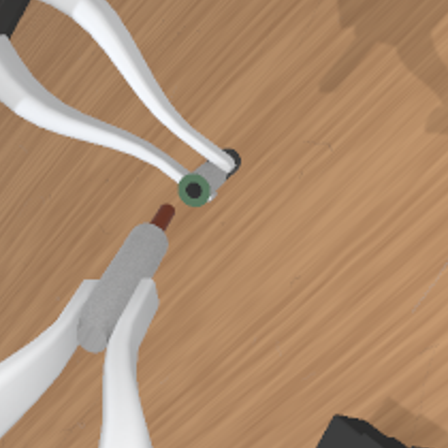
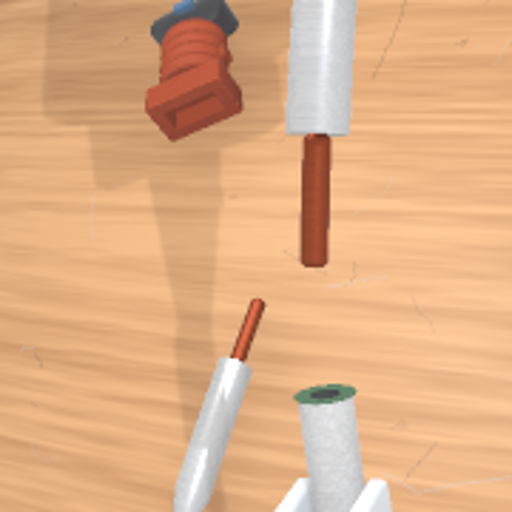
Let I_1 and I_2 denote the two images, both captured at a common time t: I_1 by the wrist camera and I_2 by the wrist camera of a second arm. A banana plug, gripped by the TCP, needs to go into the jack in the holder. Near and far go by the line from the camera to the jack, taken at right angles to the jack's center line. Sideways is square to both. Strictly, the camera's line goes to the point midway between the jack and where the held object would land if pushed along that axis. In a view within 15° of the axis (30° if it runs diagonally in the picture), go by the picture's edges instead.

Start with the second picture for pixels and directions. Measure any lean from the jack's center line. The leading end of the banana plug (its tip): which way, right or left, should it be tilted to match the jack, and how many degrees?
Right, 5.9°

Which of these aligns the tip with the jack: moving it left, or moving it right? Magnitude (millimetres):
0 mm

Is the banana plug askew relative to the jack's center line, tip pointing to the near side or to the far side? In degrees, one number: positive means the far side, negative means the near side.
-5.8

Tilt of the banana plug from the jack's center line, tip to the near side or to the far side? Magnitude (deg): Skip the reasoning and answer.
5.8 degrees to the near side

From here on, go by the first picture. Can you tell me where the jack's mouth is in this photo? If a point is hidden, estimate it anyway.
[194, 190]

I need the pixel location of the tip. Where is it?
[167, 210]

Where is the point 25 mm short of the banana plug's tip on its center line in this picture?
[140, 255]

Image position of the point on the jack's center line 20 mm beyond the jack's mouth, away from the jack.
[170, 211]

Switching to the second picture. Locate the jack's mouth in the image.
[325, 394]

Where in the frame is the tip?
[314, 266]

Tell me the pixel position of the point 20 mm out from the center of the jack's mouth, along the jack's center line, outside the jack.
[310, 254]

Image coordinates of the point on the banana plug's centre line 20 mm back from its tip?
[318, 119]

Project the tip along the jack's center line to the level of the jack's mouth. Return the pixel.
[328, 396]

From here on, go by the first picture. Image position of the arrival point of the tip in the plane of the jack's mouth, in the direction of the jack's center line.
[190, 190]
